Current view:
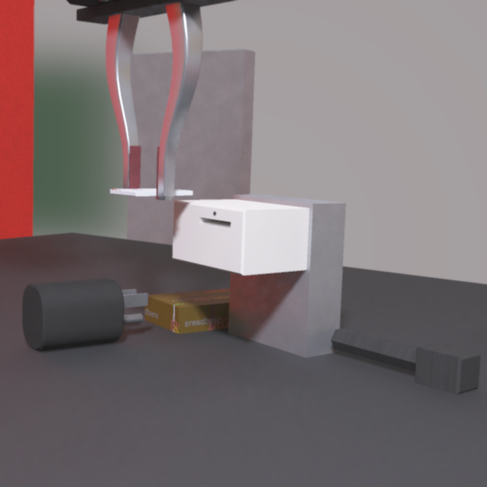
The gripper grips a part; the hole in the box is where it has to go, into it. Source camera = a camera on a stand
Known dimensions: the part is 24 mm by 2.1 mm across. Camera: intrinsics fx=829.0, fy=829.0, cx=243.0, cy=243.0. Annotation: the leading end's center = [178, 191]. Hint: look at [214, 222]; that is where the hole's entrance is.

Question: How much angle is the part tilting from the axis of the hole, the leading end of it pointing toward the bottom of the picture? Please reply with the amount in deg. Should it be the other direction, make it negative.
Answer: 0

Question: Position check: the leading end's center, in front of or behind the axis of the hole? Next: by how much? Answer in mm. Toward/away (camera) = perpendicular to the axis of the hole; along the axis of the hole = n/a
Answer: 27.7 mm behind

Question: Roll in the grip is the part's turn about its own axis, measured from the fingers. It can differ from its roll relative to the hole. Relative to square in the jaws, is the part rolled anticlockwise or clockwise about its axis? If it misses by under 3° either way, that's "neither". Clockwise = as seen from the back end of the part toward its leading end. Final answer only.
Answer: neither

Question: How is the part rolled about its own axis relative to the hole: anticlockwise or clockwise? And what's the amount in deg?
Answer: 1° anticlockwise

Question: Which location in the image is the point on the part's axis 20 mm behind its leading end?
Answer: [144, 192]

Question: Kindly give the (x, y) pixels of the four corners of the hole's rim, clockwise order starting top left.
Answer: [199, 217], [230, 221], [230, 228], [199, 222]

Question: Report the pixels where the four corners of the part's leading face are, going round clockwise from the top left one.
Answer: [165, 188], [192, 190], [192, 195], [165, 192]

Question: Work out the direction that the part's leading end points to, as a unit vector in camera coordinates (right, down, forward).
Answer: [0.78, -0.05, 0.62]

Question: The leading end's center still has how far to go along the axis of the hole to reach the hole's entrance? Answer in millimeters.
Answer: 1.1 mm

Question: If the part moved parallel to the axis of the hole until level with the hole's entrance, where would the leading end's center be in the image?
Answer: [180, 191]
